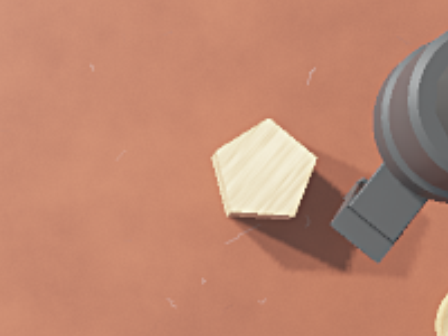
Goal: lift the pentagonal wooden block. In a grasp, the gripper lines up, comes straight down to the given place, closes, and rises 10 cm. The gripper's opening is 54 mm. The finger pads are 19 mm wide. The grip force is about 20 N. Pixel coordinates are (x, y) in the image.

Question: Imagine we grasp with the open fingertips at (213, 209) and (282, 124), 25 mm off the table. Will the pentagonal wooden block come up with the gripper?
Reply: Yes
